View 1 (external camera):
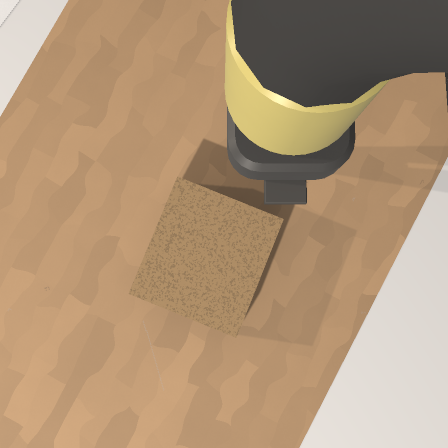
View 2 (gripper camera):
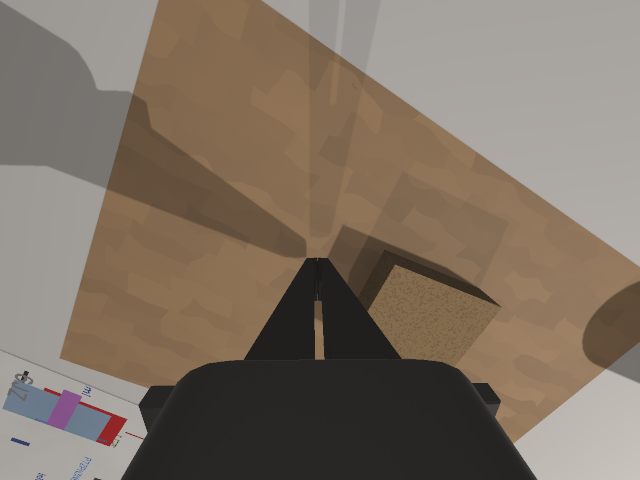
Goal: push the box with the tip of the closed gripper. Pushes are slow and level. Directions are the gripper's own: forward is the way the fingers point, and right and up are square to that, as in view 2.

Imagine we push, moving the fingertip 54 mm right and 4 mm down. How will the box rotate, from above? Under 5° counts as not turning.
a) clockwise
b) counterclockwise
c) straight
a

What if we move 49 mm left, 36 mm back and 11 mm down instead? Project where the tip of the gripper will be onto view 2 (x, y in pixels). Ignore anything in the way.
(217, 319)

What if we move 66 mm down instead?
(315, 350)
